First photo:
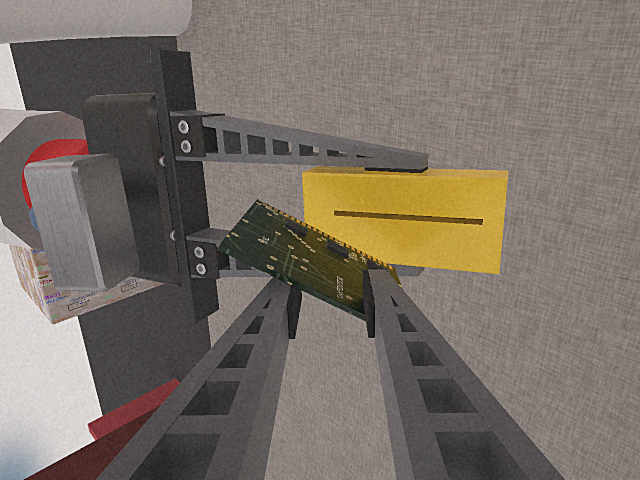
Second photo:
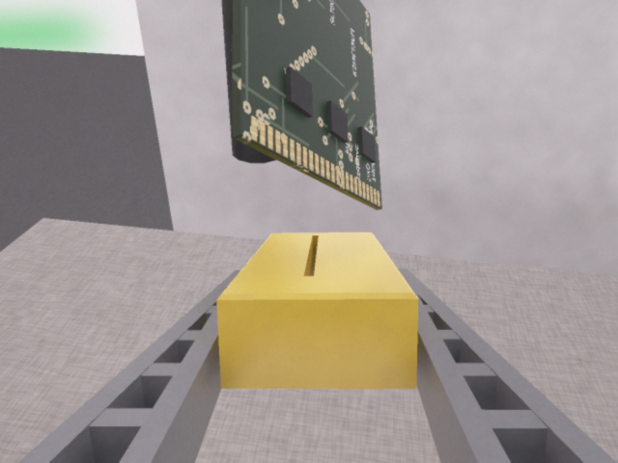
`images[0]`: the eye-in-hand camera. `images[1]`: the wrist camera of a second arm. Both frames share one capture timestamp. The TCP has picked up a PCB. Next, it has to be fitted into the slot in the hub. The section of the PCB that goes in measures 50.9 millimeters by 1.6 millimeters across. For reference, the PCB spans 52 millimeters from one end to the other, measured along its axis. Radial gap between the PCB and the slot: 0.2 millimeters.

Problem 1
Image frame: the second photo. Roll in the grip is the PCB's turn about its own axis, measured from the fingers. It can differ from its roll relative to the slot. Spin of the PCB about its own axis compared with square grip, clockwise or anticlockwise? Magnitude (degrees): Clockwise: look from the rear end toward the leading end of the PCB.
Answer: clockwise, 29 degrees
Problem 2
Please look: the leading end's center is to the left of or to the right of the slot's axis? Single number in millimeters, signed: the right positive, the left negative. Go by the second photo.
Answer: +2.9
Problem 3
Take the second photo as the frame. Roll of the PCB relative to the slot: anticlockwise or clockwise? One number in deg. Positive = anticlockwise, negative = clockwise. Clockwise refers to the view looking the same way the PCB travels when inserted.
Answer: -29
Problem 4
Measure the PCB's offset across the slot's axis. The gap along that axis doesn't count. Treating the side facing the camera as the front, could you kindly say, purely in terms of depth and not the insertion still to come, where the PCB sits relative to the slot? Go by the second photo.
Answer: In front of it
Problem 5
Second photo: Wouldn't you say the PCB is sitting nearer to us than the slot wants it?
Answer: Yes
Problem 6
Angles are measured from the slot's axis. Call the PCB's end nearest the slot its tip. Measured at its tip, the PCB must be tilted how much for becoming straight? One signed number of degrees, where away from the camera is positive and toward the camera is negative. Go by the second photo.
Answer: +20°
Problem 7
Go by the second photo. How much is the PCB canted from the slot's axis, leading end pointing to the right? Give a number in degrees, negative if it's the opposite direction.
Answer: +1
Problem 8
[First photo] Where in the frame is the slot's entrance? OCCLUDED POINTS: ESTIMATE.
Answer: (404, 217)
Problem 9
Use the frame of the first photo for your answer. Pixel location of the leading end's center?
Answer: (326, 236)
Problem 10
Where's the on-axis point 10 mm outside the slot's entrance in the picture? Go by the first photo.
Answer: (397, 225)
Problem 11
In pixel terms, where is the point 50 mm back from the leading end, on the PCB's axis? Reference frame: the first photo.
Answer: (322, 294)
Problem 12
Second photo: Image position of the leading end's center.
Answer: (325, 182)
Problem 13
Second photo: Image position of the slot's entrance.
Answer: (312, 251)
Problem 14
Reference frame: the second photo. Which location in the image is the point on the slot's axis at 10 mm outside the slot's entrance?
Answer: (312, 209)
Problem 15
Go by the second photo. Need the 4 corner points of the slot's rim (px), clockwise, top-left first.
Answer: (312, 235), (318, 235), (313, 275), (303, 275)
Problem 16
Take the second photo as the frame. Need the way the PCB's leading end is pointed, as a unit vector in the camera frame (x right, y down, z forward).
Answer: [0.03, 0.98, -0.19]
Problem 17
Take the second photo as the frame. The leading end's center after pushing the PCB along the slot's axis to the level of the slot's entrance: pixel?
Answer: (326, 272)
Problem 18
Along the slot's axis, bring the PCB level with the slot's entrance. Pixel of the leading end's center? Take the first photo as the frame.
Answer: (343, 222)
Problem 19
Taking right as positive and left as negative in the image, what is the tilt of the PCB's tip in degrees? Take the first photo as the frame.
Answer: -20°
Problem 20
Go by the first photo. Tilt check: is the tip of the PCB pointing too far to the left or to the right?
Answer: left
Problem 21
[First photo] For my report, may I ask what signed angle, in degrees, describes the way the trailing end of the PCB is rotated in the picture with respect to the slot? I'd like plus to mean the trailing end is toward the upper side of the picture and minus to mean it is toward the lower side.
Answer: +2°
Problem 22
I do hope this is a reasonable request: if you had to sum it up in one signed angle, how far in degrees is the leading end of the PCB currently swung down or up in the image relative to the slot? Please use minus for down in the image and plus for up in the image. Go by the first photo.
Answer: -2°
